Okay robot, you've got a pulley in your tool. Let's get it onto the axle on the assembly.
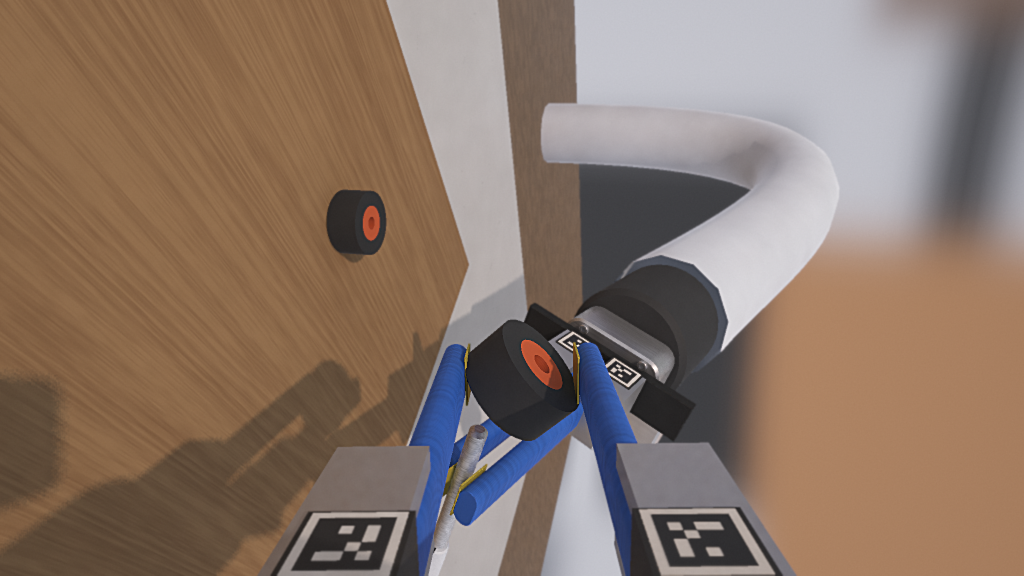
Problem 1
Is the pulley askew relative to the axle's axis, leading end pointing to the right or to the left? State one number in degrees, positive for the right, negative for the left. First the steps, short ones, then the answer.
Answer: Leading end at (503, 394)
10 mm back along its center line: (526, 376)
If it were straight, that would be at (512, 370)
The difference has a component of 15.3 px to the right
At about 3.26 px/mm, that's 15.3 / 3.26 = 4.7 mm
Its rear end leans asin(4.7 / 10) = 28° that way, so its leading end points to the left
Answer: -28
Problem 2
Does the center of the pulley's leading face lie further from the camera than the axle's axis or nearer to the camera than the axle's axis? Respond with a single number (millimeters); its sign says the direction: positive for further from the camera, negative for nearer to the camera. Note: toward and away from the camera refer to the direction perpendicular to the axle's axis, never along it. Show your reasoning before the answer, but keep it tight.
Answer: Leading end at (503, 394), axle at (479, 428)
Gap along the axis ≈ 15.3 mm
Pushed straight on, it lands at (490, 428)
Its miss has a component of 3.9 px further from the camera
Scale that way ≈ 2.17 px/mm
Offset = 3.9 / 2.17 = 1.8 mm
Answer: 1.8
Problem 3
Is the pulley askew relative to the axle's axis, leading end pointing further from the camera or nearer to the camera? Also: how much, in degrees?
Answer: nearer, 9°
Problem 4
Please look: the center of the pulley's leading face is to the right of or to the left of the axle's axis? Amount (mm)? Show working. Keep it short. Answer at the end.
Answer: Leading end at (503, 394), axle at (479, 428)
Gap along the axis ≈ 15.3 mm
Pushed straight on, it lands at (490, 428)
Its miss has a component of 10.1 px to the right
Scale that way ≈ 3.07 px/mm
Offset = 10.1 / 3.07 = 3.3 mm
Answer: right, 3.3 mm
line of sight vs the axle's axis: 46°
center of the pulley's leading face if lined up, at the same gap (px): (492, 394)
